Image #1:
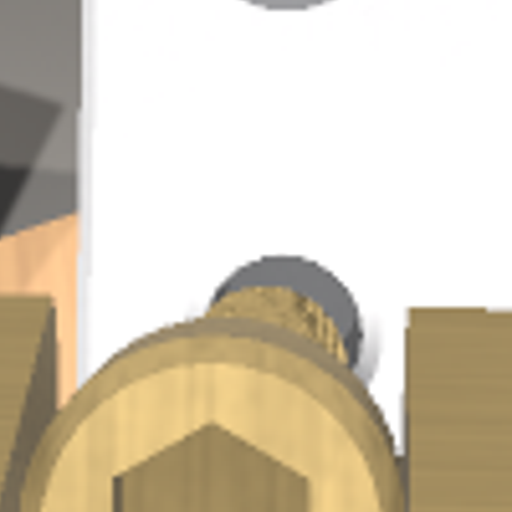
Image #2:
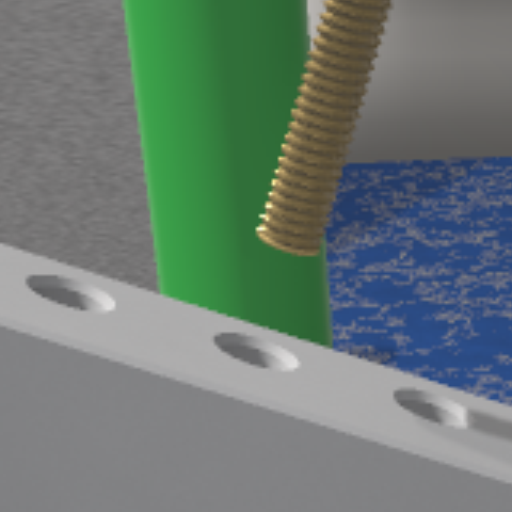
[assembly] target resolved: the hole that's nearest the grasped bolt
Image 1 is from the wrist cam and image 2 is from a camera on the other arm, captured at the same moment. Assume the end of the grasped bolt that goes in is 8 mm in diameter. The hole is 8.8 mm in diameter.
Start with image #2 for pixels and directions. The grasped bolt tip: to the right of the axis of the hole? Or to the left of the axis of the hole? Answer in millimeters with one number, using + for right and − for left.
0.0
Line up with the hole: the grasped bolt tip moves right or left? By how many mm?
0.0 mm
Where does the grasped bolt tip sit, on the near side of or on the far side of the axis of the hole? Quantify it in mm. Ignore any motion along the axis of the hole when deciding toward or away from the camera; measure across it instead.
far side, 0.4 mm
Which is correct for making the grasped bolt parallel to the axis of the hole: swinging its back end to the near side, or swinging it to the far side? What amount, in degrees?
0.0°
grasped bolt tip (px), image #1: (266, 363)
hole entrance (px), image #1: (282, 336)
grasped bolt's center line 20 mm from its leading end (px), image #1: (250, 414)
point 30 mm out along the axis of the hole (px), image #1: (262, 403)
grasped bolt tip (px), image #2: (287, 244)
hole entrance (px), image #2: (256, 351)
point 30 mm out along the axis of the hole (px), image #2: (324, 117)
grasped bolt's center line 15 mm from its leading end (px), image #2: (322, 125)
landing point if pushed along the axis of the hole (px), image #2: (256, 350)
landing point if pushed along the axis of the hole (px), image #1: (275, 336)
